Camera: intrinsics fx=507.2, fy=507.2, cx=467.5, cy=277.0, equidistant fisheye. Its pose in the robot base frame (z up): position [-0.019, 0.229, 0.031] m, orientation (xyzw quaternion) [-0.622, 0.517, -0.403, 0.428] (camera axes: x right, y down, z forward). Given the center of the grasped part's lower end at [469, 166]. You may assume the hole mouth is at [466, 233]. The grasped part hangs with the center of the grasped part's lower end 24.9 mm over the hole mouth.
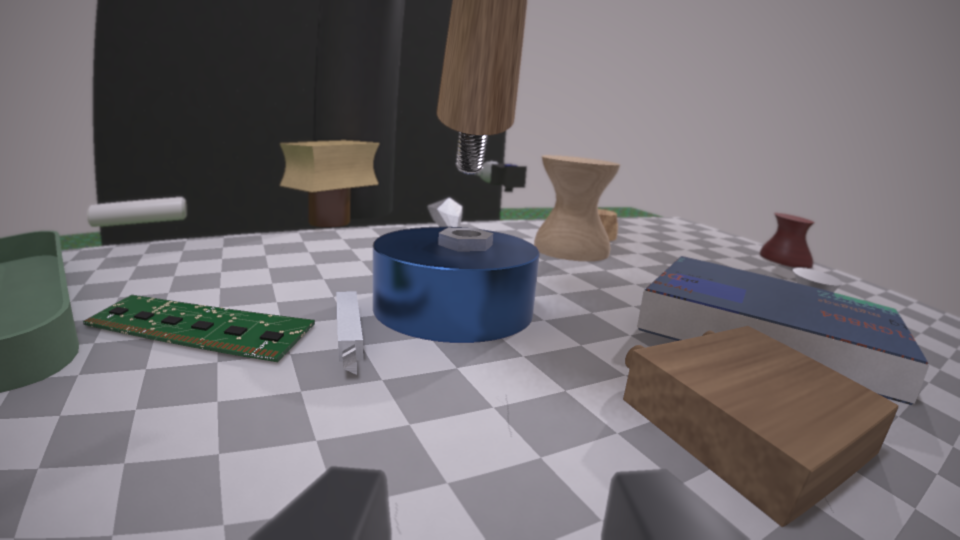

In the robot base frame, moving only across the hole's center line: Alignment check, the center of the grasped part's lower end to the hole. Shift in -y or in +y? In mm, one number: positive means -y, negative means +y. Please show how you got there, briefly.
Move right ≈ 0.3 mm, along [0.13, -0.99, 0.00]
Move away from the camera ≈ 0.3 mm, along [0.99, 0.13, 0.00]
y: 0.3 × -0.99 + 0.3 × 0.13 = -0.3 mm
Answer: 0.3

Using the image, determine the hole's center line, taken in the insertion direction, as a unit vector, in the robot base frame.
[0.00, 0.00, -1.00]

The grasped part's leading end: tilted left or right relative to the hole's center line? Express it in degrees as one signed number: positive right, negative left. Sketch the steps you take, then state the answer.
Leading end at [469, 166]
50 mm back along its center line: [485, 37]
If it were straight, that would be at [477, 30]
The difference has a component of 7.7 px right
At about 3.03 px/mm, that's 7.7 / 3.03 = 2.5 mm
Its back end leans asin(2.5 / 50) = 3° that way, so its leading end points left
Answer: -3

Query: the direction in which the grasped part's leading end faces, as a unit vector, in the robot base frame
[0.49, 0.12, -0.87]

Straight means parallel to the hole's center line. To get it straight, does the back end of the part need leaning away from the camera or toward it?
Away from the camera

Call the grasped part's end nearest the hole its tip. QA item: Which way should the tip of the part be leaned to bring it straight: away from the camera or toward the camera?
The tip should be leaned 30° toward the camera.
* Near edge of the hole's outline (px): [466, 236]
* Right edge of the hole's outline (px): [481, 234]
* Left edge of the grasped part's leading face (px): [456, 165]
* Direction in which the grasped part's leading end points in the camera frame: [-0.10, 0.67, 0.74]
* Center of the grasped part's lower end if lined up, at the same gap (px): [470, 166]
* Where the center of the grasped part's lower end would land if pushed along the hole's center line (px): [465, 233]
